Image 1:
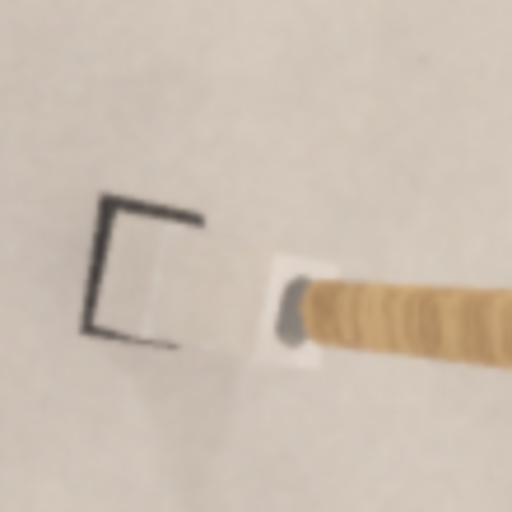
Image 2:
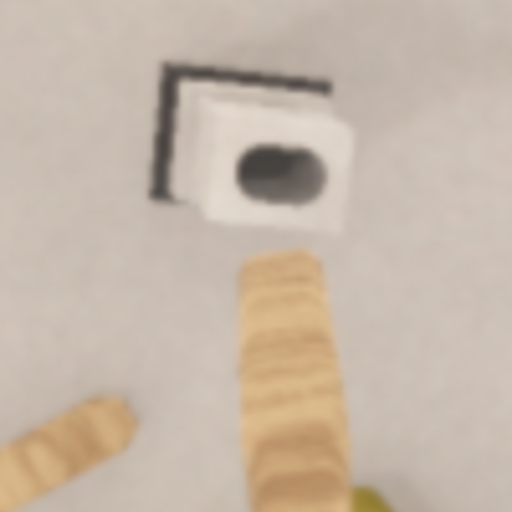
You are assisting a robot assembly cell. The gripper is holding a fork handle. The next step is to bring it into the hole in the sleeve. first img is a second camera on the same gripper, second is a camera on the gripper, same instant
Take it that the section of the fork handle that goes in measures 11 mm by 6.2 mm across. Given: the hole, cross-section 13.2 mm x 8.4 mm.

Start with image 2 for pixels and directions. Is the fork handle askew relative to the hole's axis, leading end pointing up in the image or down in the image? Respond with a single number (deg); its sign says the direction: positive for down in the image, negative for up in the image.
-8
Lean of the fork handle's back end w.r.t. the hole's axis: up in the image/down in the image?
Down
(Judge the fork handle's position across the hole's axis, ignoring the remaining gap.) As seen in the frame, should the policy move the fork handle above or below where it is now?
Above
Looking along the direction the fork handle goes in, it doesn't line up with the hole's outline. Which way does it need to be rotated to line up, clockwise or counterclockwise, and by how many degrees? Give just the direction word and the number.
clockwise 15
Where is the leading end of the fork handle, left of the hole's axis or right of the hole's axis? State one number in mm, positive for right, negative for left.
-2.2
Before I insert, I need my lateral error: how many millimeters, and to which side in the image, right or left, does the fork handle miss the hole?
2.2 mm, left
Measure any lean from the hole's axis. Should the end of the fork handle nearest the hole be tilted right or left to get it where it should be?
left
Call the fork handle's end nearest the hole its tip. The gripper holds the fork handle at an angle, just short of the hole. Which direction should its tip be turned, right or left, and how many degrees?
Left, 5 degrees
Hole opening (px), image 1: [297, 311]
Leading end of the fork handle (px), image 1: [311, 311]
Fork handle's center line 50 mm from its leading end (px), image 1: [480, 326]
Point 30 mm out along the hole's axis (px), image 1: [401, 337]
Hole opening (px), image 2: [281, 175]
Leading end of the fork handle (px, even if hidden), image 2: [280, 265]
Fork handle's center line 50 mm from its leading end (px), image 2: [291, 401]
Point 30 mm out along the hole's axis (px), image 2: [309, 200]
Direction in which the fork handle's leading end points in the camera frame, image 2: [-0.01, -0.36, 0.93]
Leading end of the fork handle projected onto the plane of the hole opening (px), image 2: [265, 246]
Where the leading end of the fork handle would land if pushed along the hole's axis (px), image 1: [252, 297]
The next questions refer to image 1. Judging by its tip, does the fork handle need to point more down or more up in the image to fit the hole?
up
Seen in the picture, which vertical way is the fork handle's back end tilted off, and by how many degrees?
Up, 4°
